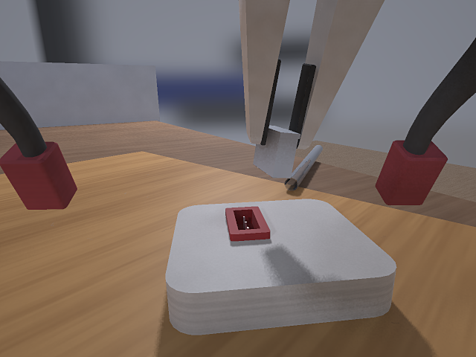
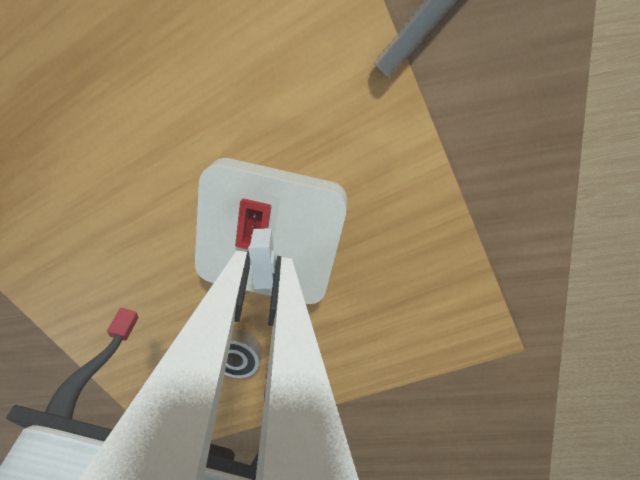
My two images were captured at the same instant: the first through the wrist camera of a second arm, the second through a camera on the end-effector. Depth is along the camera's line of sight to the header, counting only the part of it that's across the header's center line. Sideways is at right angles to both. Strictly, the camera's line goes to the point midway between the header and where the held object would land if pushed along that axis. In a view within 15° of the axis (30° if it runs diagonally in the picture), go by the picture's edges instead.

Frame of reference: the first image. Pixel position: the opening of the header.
(245, 218)

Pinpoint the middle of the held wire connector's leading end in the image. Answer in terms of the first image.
(270, 171)

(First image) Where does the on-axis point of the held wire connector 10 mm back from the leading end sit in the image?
(274, 149)

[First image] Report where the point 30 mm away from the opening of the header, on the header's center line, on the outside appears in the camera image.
(245, 153)

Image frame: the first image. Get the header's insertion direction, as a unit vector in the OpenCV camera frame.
[0.02, 0.96, 0.28]

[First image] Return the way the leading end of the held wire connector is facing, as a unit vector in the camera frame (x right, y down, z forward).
[-0.13, 0.95, 0.27]

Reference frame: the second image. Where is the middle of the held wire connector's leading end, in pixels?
(264, 247)

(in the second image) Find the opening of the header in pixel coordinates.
(252, 227)

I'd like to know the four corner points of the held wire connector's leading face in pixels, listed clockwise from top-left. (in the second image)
(253, 228), (271, 228), (275, 264), (258, 265)

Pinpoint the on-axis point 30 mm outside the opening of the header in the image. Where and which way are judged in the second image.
(236, 254)

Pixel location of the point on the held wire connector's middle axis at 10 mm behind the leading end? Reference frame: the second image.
(263, 258)

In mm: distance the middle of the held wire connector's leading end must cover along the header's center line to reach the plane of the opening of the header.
21.0 mm

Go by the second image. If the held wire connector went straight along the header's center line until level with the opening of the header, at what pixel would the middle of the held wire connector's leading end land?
(273, 228)

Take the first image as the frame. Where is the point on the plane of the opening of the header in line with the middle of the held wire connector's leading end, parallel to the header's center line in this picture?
(270, 215)

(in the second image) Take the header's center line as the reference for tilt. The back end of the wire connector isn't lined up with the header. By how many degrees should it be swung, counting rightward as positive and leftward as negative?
-8°

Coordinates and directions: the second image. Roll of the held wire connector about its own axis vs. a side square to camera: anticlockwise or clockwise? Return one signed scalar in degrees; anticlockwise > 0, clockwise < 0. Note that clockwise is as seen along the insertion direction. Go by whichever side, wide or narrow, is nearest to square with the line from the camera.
+14

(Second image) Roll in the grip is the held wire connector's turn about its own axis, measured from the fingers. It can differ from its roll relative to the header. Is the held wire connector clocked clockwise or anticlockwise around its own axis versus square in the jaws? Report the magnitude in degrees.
Anticlockwise, 13°

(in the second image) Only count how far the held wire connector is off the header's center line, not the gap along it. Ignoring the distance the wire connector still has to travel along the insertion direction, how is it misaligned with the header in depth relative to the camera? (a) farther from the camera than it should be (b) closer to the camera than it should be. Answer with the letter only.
b

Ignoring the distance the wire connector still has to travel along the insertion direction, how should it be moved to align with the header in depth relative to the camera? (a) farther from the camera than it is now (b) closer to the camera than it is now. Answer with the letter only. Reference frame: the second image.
a

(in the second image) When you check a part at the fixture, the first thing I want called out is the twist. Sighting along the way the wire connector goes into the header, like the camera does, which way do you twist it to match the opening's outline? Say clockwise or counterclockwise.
clockwise

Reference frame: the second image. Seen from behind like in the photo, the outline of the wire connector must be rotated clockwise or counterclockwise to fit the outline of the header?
clockwise

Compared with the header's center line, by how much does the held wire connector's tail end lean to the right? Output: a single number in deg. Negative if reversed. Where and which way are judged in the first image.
+8

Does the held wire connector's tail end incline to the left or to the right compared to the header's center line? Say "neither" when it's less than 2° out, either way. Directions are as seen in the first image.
Right
